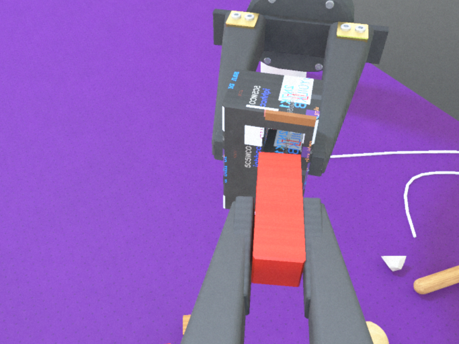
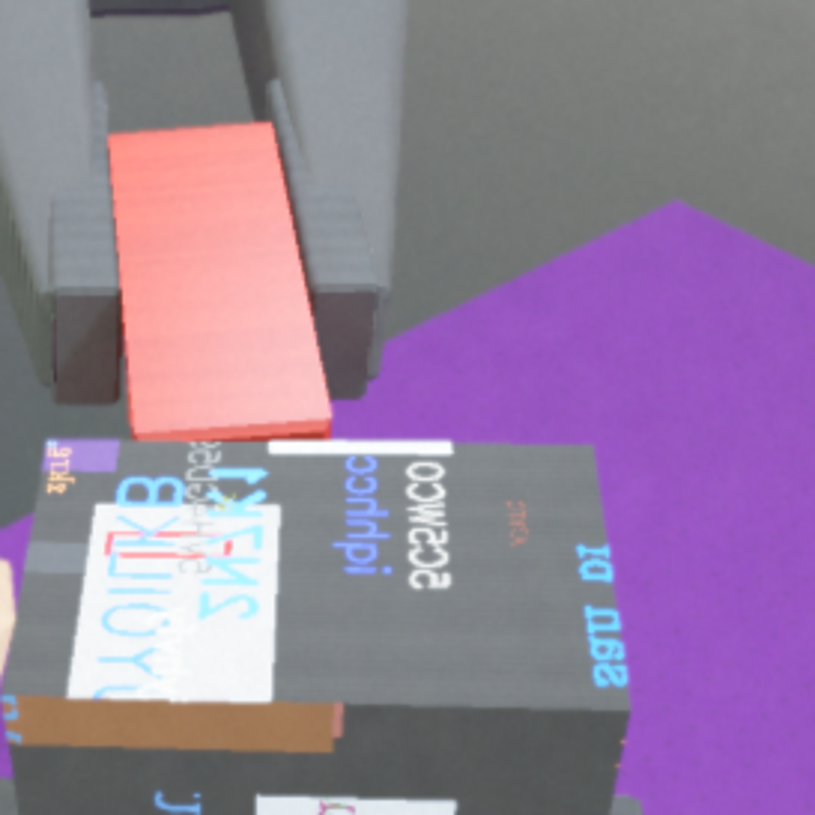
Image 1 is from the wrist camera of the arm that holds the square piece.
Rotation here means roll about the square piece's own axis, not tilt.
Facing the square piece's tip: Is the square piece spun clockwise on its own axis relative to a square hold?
no
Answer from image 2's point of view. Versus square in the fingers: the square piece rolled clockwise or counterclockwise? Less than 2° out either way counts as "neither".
counterclockwise
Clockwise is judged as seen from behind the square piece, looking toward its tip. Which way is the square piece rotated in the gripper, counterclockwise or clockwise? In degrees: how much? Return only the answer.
clockwise, 4°
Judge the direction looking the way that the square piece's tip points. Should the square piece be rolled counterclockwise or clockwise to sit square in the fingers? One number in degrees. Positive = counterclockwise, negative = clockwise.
4
